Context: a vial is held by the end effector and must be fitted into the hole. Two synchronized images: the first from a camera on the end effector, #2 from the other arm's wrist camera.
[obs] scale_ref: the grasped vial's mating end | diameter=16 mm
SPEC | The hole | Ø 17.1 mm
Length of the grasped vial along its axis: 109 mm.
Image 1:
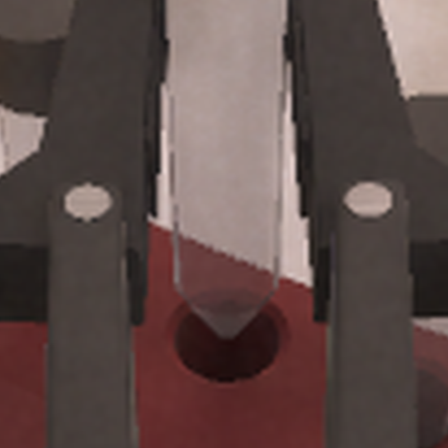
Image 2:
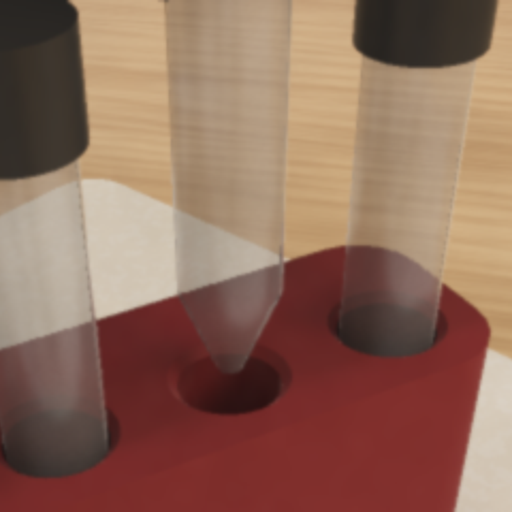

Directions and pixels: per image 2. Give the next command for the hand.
It's lined up and straight, so guide it straight in.
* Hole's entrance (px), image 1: x=227, y=335
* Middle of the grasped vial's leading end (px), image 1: x=227, y=328
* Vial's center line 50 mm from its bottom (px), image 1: x=226, y=116
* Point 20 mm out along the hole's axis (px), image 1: x=226, y=261
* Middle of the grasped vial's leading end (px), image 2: x=229, y=366
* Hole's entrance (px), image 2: x=229, y=376
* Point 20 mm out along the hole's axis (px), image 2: x=229, y=265
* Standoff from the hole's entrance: 0.19 cm
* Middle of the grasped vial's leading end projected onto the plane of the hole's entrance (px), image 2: x=229, y=376
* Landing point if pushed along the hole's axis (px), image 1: x=227, y=334
